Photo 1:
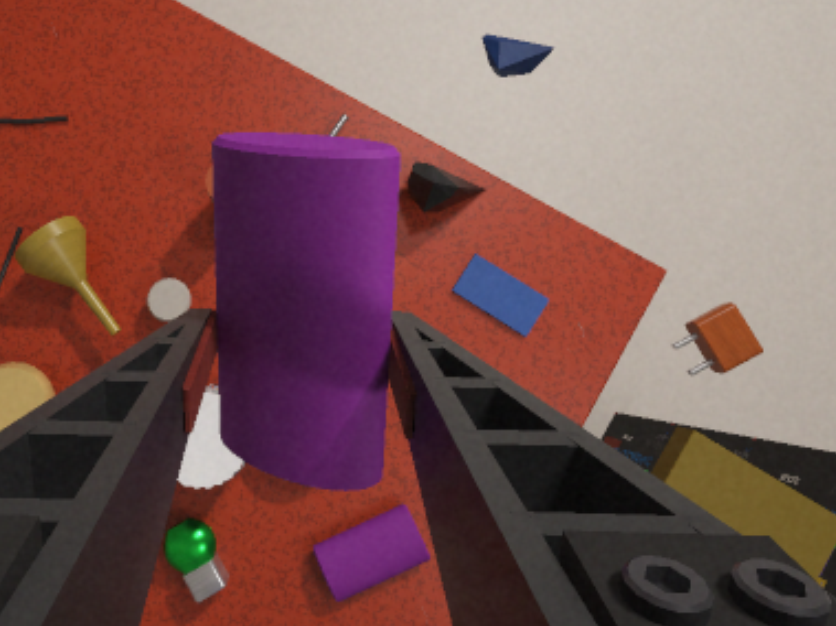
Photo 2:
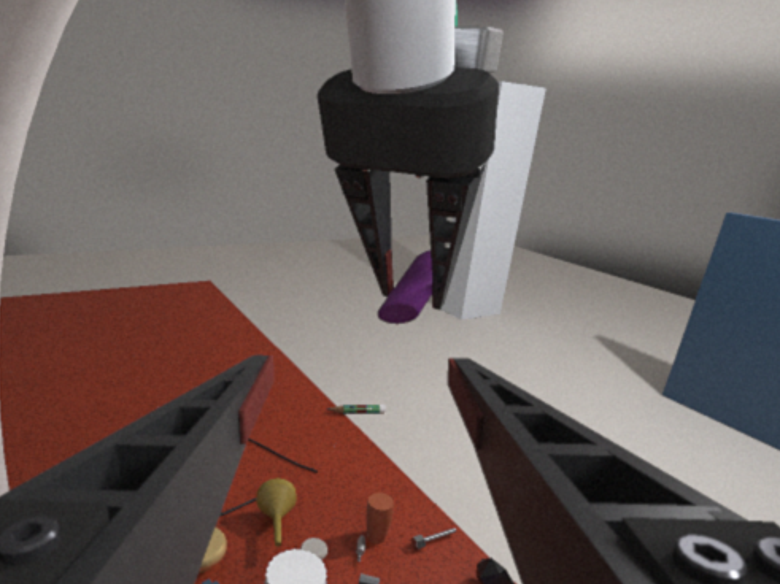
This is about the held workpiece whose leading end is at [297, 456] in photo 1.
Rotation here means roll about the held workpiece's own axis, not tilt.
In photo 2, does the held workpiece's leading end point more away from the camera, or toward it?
toward
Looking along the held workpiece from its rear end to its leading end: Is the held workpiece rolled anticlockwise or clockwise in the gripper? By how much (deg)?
clockwise, 30°
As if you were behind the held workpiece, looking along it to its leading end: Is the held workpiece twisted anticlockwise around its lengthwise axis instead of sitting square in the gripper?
no
